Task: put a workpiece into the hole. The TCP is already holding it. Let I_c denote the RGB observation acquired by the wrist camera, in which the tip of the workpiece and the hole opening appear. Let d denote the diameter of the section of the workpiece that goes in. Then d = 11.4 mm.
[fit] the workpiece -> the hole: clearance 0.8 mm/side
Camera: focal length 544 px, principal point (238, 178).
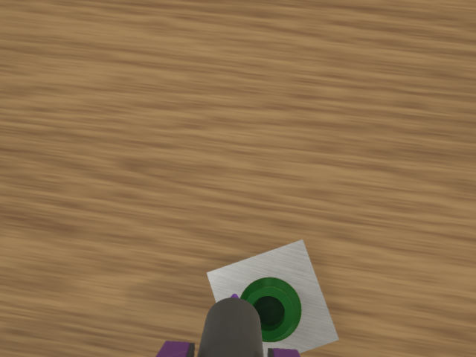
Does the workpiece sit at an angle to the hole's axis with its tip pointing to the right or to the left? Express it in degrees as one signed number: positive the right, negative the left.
-4
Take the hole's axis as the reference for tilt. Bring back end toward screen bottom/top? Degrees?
Toward screen top, 14°
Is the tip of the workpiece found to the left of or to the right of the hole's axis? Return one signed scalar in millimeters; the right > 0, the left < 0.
-12.2
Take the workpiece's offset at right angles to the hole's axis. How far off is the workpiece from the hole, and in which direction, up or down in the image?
6.3 mm up
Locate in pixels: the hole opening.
(267, 313)
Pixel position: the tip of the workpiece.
(234, 296)
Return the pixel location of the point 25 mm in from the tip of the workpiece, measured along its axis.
(233, 316)
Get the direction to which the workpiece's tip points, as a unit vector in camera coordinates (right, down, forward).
[0.01, -0.04, 1.00]
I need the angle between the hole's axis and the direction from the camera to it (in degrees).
3
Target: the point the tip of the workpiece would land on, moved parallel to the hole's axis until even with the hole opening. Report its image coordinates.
(235, 296)
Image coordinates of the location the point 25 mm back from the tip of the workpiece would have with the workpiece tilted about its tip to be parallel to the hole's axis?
(228, 297)
